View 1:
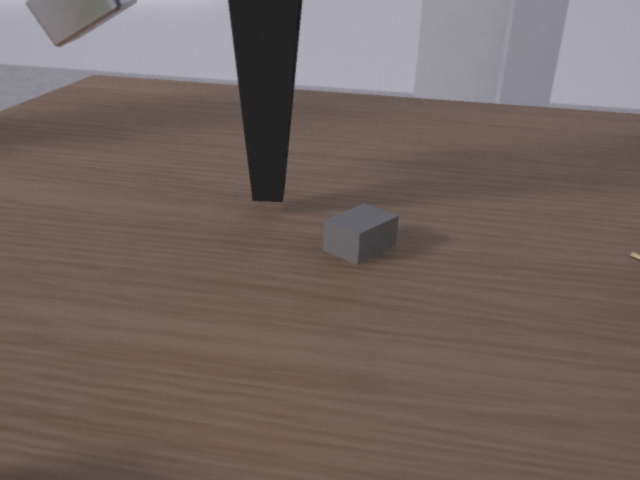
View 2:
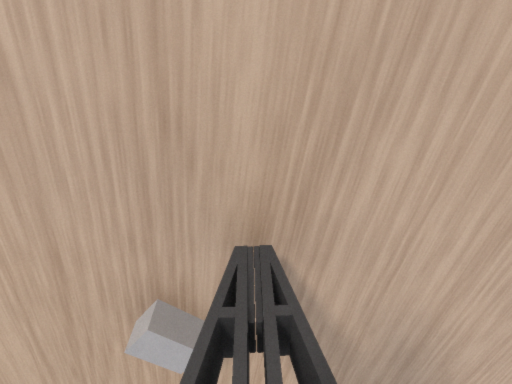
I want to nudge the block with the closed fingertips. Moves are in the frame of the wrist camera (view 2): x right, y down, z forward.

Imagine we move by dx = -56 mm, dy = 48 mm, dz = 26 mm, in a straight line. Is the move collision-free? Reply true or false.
false

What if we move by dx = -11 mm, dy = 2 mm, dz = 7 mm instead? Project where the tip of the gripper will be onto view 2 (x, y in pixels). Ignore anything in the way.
[225, 260]
